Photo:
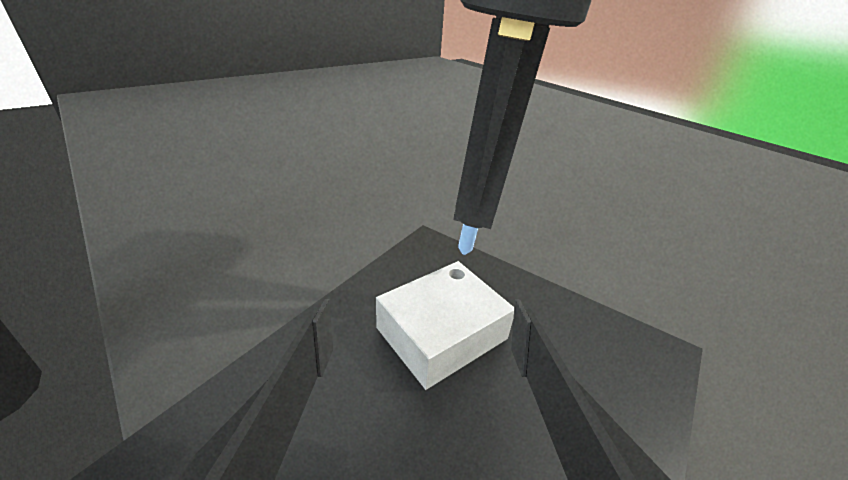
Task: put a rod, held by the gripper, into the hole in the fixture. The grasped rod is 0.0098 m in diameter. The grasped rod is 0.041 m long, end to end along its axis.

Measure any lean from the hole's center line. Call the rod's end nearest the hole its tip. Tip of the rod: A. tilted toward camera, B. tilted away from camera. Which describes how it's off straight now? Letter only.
B

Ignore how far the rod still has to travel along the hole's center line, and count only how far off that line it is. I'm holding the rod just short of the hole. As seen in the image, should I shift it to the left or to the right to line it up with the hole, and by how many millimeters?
To the left, 3 mm

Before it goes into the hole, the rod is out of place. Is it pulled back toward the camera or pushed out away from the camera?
Pushed out

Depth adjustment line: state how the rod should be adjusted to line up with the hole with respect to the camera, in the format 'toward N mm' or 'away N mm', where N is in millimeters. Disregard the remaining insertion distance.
toward 5 mm
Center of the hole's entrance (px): (456,274)
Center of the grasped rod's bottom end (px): (464,253)
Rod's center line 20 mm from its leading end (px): (469,231)
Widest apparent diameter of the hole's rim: 16 px
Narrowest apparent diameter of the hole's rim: 10 px
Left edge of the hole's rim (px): (448,272)
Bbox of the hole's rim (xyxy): [448, 268, 464, 279]
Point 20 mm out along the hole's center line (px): (459,251)
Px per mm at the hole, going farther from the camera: 0.9
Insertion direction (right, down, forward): [-0.05, 0.81, 0.58]
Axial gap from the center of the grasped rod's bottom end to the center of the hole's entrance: 15 mm
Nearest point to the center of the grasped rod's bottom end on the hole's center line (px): (459,256)
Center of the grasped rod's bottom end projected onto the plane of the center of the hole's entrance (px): (461,270)
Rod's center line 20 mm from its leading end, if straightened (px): (467,228)
